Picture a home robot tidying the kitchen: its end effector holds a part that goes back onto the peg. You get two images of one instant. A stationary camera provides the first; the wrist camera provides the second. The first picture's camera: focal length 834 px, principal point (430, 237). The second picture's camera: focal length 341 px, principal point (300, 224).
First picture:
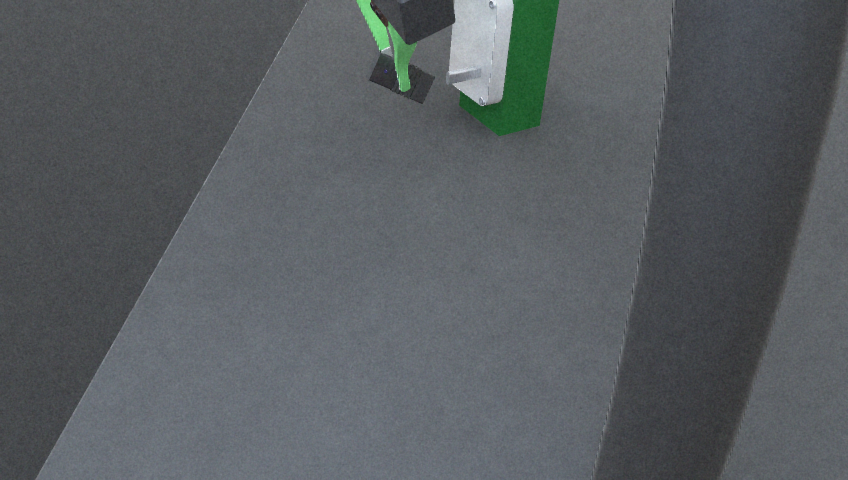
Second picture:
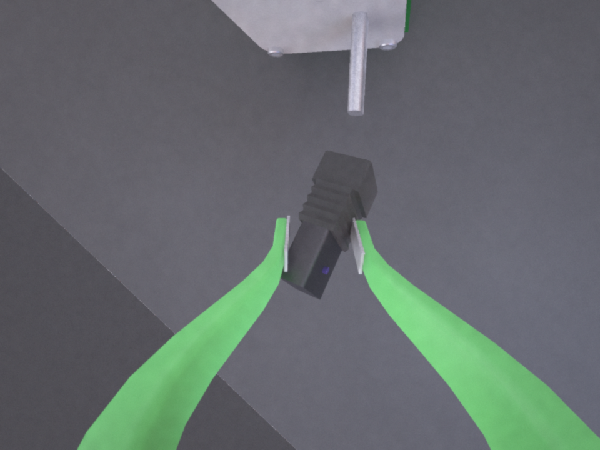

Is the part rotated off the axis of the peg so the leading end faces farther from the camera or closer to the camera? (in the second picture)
farther
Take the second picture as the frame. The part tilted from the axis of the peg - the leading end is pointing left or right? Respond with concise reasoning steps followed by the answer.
Leading end at (353, 172)
30 mm back along its center line: (317, 249)
If it were straight, that would be at (348, 256)
The difference has a component of 29.6 px left
At about 2.92 px/mm, that's 29.6 / 2.92 = 10.1 mm
Its tail end leans asin(10.1 / 30) = 20° that way, so its leading end points right
=> right
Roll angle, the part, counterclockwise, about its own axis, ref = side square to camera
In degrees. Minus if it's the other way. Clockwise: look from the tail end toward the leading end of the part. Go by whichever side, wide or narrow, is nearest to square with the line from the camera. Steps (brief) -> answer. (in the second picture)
Across its leading end, its midline runs from (331, 166) to (375, 177)
Square to the camera, that would run from (331, 162) to (374, 181)
So it's rolled about 21° counterclockwise
=> 21
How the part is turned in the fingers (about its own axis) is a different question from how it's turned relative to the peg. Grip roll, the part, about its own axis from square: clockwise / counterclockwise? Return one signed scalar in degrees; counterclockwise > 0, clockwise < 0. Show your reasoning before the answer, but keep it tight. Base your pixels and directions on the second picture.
Across its leading end, its midline runs from (331, 166) to (375, 177)
Square in the fingers, that would run from (331, 162) to (375, 181)
So it's rolled about 20° counterclockwise
=> 20
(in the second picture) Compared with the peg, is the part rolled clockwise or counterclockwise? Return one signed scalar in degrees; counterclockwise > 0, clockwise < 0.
9
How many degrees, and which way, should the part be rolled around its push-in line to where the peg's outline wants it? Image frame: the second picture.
9° clockwise.
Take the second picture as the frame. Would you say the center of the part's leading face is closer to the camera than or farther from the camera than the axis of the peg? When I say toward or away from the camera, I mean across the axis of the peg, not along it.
farther
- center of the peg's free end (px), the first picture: (447, 78)
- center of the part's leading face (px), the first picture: (425, 88)
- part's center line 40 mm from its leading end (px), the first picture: (377, 67)
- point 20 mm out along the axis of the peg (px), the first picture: (424, 83)
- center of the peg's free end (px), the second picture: (355, 113)
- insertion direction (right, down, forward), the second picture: [0.03, -0.99, -0.15]
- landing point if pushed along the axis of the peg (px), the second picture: (356, 115)
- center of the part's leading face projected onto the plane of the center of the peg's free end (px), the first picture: (447, 83)
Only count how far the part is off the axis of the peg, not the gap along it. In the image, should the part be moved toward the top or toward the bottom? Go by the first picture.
Top
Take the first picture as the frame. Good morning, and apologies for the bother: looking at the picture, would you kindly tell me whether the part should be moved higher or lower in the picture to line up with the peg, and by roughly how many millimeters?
Higher, by 3.5 mm
